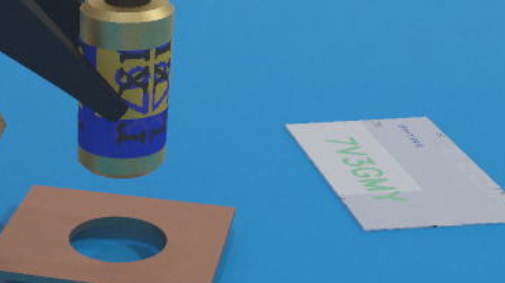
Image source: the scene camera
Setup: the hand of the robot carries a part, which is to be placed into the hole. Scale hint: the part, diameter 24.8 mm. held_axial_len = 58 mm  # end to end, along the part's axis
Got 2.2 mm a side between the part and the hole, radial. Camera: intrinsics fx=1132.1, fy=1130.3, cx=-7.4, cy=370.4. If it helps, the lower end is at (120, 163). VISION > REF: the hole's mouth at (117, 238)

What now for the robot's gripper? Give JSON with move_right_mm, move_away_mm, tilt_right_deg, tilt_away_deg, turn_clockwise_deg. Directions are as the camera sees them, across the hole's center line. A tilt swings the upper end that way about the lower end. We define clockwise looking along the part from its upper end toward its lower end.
{"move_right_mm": 0.0, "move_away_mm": 0.0, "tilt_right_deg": 0, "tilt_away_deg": 0, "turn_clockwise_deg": 0}
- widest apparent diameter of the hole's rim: 98 px
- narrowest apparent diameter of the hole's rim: 46 px
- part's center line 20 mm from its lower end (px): (123, 96)
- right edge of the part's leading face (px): (157, 164)
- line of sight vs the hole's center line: 62°
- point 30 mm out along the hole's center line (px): (121, 144)
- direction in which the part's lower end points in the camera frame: [0.03, 0.83, 0.56]
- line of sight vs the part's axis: 66°
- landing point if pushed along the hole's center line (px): (117, 238)
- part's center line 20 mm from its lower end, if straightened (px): (123, 96)
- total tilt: 0°
